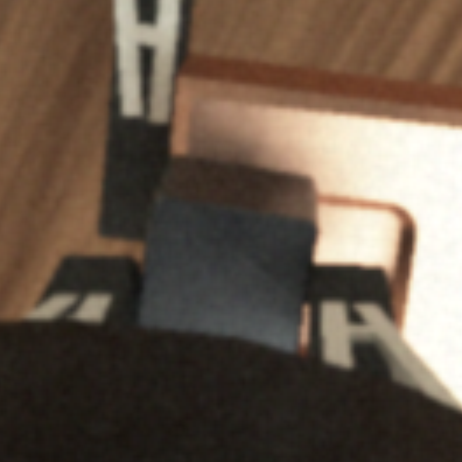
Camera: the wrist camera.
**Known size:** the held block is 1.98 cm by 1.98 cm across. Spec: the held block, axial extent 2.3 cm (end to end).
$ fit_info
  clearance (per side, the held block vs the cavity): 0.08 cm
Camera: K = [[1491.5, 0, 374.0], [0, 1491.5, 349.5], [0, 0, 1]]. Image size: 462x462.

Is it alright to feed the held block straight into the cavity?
Not yet. Turn the held block 3° counterclockwise, as seen from its rear end. Shift the held block 11.4 mm right and 6.1 mm to the far side. Then slide it straight in.
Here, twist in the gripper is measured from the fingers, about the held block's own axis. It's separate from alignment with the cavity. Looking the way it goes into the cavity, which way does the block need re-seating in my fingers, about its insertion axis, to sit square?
Counterclockwise
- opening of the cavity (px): (315, 286)
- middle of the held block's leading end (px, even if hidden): (232, 236)
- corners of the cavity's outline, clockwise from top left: (244, 199), (405, 218), (384, 369), (228, 352)
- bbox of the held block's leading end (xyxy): [152, 155, 314, 314]
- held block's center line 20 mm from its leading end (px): (225, 283)
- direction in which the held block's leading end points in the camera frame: [-0.05, -0.35, 0.94]
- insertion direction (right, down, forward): [-0.04, -0.34, 0.94]
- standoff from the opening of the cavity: 0.3 mm
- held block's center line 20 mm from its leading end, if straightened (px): (224, 281)
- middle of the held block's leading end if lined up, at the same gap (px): (315, 286)
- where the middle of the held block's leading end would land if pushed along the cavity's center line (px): (232, 236)
